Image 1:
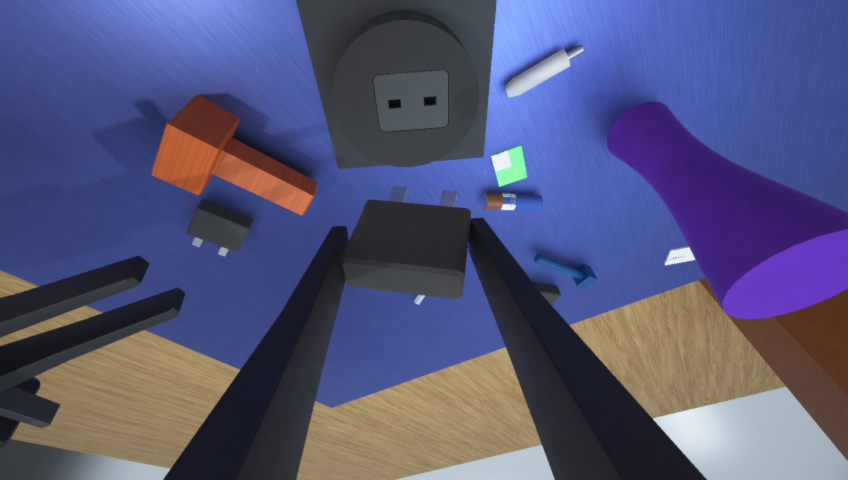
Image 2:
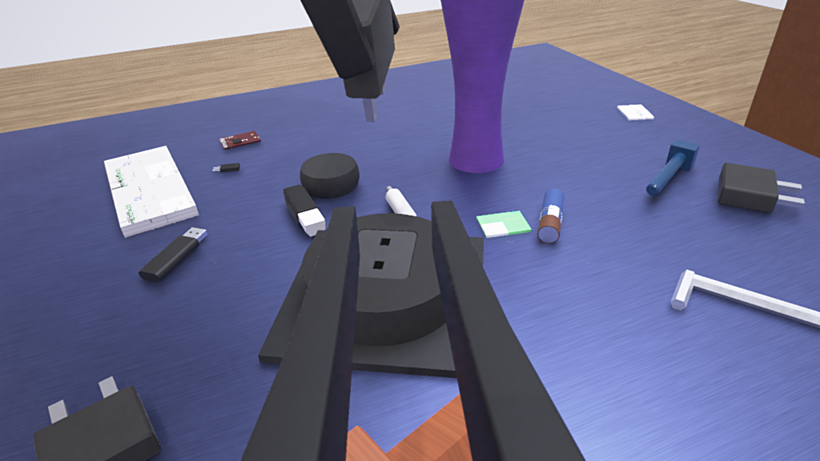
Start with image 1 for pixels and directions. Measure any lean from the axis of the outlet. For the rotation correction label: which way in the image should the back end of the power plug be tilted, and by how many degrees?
Right, 13°

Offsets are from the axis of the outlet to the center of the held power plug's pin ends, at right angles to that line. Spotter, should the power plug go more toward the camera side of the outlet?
Yes
